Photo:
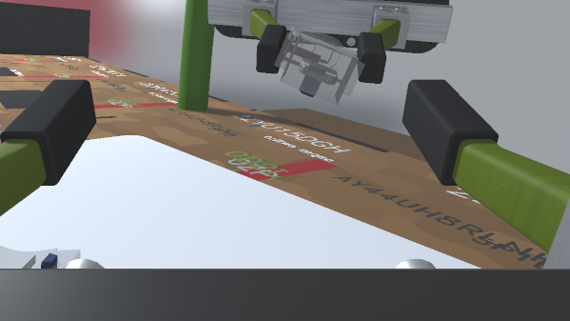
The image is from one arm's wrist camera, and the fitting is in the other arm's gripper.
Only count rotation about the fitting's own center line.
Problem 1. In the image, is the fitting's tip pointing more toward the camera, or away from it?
Toward

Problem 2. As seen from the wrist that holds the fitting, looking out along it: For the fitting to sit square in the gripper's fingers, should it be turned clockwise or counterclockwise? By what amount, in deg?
Clockwise, 18 degrees

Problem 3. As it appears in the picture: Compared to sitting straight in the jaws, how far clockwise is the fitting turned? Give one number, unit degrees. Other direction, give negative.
+18
